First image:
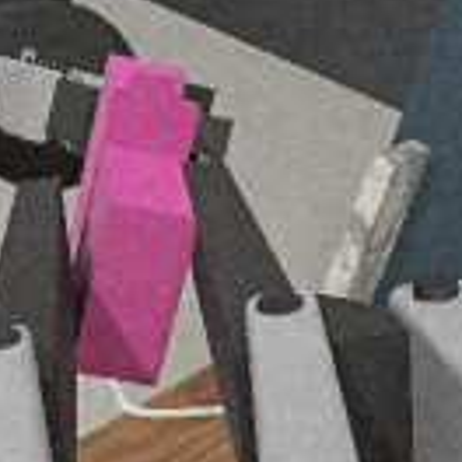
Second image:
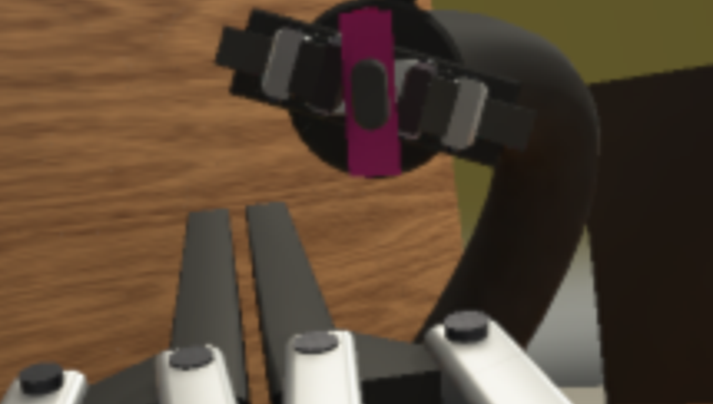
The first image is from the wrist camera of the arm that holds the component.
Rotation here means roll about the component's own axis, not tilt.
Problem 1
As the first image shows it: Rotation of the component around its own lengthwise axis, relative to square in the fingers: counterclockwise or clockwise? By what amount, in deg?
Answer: Clockwise, 19.1°
